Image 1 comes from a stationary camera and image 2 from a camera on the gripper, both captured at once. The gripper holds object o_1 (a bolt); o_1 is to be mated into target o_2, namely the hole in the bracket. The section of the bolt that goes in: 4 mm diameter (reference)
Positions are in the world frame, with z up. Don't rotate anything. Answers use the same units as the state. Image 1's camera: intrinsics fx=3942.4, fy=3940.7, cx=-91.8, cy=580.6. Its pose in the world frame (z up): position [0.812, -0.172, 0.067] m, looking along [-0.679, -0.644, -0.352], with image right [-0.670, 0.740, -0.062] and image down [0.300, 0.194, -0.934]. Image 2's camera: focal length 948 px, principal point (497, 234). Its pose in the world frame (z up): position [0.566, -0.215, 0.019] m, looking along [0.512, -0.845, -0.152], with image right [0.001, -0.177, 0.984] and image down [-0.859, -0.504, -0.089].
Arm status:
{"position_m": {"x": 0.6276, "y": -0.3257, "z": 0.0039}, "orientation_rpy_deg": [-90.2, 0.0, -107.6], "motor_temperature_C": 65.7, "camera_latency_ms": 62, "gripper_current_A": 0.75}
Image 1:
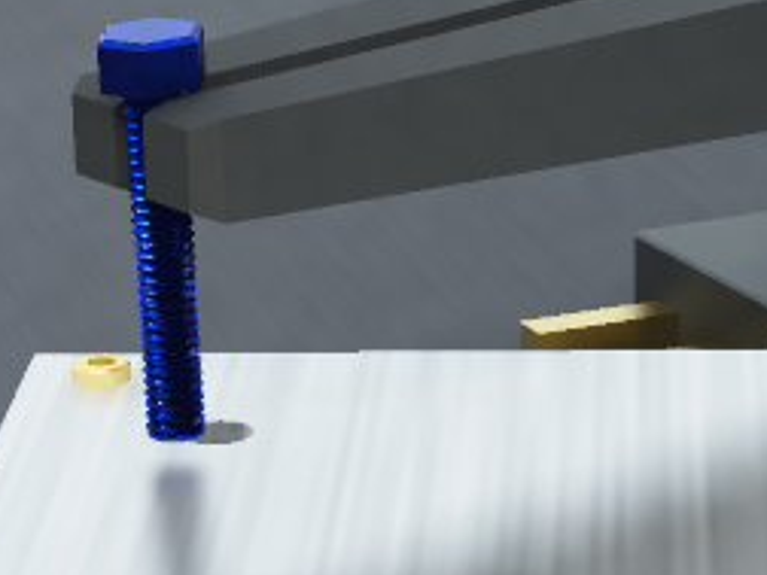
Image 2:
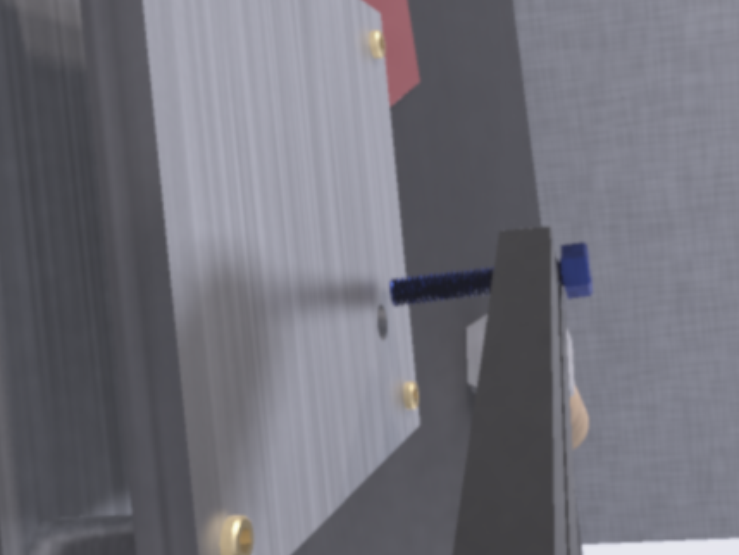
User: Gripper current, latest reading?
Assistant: 0.75 A
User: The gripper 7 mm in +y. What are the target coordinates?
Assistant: {"x": 0.6276, "y": -0.3187, "z": 0.0039}
